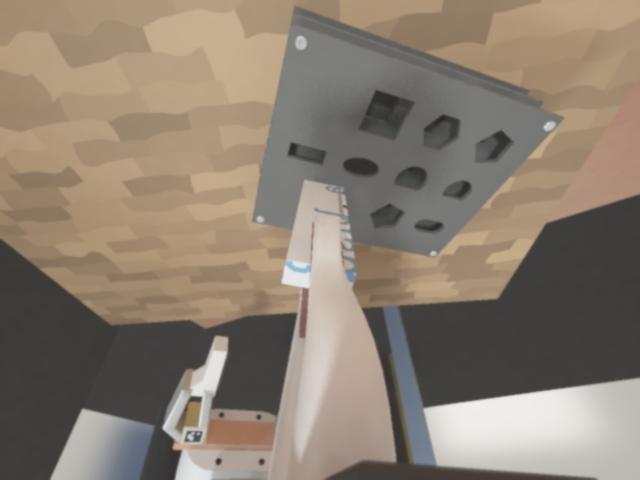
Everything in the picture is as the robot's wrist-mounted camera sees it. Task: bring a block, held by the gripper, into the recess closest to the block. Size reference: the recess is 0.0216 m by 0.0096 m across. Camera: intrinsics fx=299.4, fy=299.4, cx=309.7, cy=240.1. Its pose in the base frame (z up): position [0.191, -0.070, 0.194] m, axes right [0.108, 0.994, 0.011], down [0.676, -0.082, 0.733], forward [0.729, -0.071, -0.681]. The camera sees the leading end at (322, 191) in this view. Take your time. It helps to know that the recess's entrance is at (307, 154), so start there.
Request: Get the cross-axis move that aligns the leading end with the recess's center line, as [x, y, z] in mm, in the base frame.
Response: [-3.4, -7.4, 0.0]
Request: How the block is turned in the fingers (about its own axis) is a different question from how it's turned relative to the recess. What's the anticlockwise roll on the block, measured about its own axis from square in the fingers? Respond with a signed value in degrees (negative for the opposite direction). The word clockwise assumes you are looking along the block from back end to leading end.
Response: 1
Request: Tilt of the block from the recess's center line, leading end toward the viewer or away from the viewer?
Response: Away
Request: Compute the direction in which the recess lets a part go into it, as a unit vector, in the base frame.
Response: [0.00, 0.00, -1.00]
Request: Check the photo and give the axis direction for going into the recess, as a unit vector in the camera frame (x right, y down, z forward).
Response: [-0.01, -0.73, 0.68]
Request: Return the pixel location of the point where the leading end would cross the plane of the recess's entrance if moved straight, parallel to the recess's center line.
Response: (320, 158)
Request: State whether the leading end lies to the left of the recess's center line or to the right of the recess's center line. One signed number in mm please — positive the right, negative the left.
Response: 7.6
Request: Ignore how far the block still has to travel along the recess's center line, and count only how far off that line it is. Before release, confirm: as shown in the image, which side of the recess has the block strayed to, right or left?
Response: Right
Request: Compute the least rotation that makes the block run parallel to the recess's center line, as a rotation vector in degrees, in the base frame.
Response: [-2, 19, 0]
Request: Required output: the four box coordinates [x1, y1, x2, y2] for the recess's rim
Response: [286, 142, 327, 165]
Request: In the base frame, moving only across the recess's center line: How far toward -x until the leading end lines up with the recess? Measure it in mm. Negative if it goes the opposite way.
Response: 3.4
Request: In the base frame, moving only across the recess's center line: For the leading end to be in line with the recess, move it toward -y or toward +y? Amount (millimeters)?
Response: -y, 7.4 mm
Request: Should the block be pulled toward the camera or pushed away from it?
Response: pulled
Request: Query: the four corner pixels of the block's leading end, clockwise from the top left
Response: (304, 179), (343, 187), (339, 202), (301, 195)
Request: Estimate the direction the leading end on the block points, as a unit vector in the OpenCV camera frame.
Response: [0.05, -0.47, 0.88]
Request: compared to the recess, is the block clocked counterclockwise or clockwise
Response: counterclockwise
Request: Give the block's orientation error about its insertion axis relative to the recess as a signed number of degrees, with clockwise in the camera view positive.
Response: -6°
